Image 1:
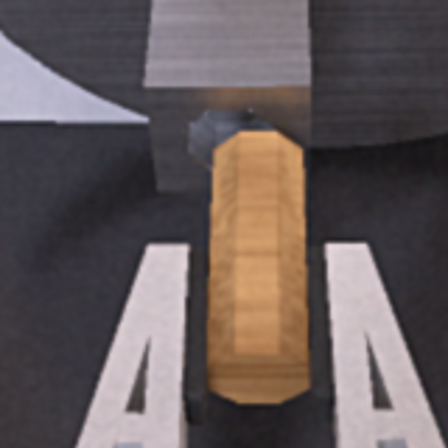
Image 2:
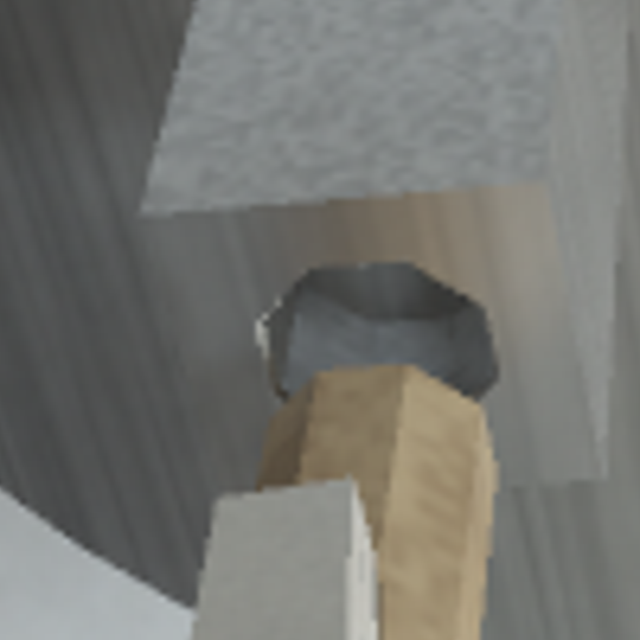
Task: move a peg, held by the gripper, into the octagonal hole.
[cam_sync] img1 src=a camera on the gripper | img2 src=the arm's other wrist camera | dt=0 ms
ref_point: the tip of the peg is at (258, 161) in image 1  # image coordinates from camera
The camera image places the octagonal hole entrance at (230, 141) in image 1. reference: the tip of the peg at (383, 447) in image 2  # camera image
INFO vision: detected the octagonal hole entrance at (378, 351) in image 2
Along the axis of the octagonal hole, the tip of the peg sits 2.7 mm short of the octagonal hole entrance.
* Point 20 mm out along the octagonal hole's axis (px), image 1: (228, 293)
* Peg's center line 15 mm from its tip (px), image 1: (258, 275)
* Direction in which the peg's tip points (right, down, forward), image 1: [-0.06, -0.65, 0.76]
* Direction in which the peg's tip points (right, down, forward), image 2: [0.04, -0.57, 0.82]
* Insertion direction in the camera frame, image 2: [0.03, -0.58, 0.82]
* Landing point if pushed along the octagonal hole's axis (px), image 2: (389, 403)
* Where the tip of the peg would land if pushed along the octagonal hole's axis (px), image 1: (258, 142)
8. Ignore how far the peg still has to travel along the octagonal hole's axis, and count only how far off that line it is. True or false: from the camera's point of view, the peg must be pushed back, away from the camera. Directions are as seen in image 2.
False
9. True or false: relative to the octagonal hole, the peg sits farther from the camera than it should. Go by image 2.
True
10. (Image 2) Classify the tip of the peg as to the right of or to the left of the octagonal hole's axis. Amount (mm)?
Right, 0.8 mm
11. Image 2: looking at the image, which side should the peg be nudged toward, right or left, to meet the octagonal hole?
left
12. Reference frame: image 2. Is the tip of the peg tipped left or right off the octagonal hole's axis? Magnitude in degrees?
Right, 0.2°
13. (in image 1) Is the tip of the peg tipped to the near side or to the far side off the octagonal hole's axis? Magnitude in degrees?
0.0°
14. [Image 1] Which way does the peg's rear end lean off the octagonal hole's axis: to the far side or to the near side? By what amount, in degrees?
0.0°
